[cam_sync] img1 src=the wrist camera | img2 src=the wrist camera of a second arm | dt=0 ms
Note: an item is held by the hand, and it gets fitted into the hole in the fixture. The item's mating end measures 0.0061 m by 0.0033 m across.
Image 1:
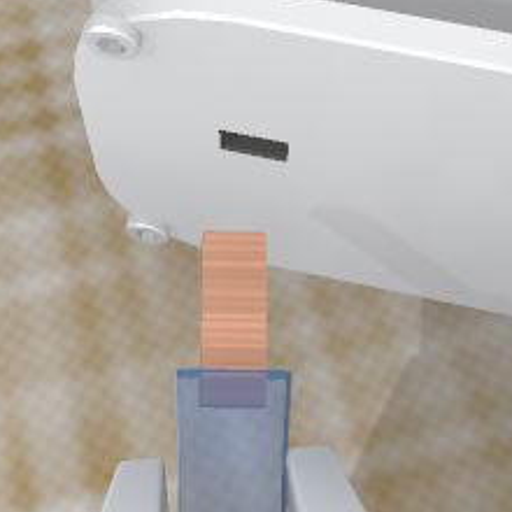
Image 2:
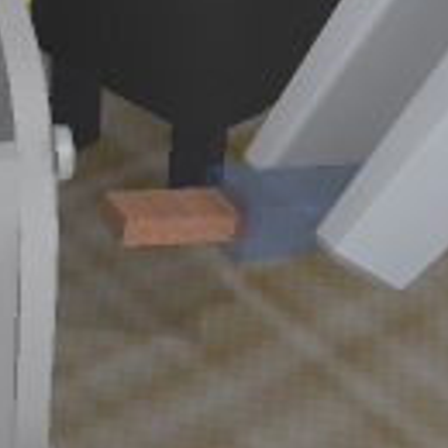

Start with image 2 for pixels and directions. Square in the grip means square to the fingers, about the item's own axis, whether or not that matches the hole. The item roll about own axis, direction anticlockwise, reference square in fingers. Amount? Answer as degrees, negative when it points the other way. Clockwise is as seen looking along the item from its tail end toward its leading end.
-4
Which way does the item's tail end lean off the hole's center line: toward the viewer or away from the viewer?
away
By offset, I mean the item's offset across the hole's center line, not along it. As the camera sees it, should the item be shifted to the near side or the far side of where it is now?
the near side
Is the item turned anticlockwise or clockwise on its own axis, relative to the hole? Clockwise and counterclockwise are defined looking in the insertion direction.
clockwise
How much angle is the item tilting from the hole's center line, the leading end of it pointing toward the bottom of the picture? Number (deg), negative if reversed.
-1
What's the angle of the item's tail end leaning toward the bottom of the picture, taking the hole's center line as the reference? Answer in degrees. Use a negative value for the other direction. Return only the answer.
1
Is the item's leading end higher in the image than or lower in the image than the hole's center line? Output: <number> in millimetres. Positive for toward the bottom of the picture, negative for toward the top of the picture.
1.2
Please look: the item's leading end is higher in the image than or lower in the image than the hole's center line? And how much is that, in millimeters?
lower, 1.2 mm
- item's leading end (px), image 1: (233, 235)
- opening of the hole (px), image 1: (253, 146)
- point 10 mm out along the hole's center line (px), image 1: (231, 235)
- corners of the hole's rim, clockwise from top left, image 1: (222, 131), (285, 144), (284, 160), (222, 148)
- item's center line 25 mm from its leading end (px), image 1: (231, 498)
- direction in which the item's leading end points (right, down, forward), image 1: [0.01, -0.96, 0.28]
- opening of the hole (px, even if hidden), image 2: (29, 213)
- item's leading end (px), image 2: (113, 218)
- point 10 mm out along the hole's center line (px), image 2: (120, 207)
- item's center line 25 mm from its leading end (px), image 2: (309, 209)
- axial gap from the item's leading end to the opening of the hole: 9.3 mm
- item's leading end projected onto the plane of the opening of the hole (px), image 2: (28, 224)
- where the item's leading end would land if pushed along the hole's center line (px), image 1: (254, 153)
